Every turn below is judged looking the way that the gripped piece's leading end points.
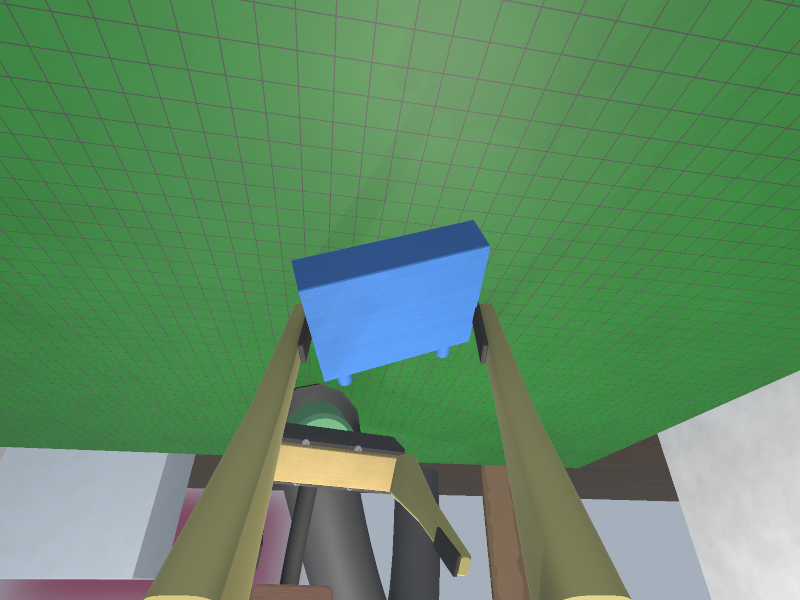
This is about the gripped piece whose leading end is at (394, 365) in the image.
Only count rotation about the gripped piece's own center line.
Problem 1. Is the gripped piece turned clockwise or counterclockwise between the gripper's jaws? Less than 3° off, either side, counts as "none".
counterclockwise
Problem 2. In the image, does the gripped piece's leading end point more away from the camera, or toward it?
away
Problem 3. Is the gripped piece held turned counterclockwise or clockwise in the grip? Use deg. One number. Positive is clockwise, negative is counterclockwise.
-18
